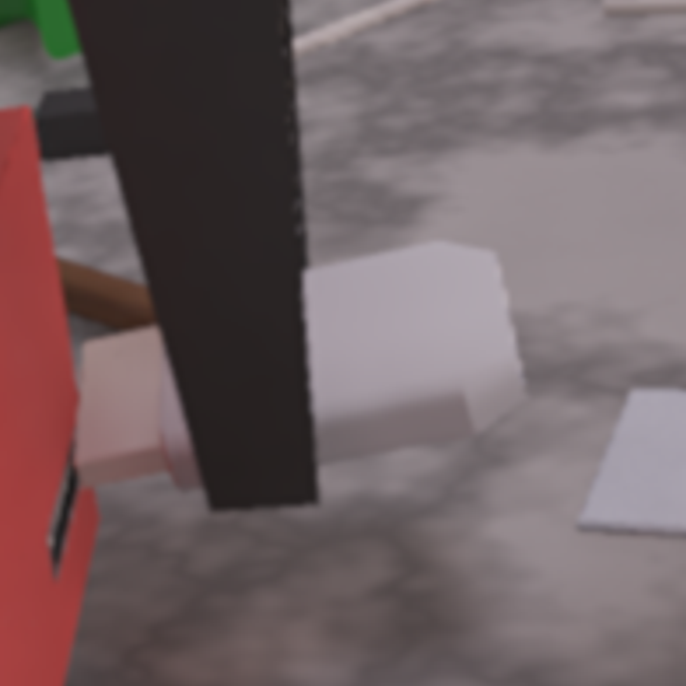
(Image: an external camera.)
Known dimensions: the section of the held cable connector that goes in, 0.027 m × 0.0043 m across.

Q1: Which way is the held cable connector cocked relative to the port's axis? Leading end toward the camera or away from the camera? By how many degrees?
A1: away, 2°
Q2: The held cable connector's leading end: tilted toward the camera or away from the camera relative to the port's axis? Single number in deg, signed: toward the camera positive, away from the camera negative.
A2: -2
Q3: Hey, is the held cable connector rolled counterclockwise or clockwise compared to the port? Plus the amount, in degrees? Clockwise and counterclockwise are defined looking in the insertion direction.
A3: counterclockwise, 8°
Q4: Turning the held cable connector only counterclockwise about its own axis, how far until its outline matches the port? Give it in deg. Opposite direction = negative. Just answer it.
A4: -8
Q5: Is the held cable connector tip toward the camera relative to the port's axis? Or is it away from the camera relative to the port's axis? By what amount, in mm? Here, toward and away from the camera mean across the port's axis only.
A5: Hard to tell from this view: somewhere between 7.0 mm away and 18.0 mm away. A closer look or another angle would help.
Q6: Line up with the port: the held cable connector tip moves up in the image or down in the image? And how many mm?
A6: down, 10.4 mm
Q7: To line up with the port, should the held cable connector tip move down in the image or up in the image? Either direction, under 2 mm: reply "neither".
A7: down
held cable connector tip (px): (83, 413)
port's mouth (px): (66, 501)
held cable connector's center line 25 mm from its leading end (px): (285, 370)
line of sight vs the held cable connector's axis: 79°
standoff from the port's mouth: 1.0 mm
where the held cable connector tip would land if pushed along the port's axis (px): (75, 414)
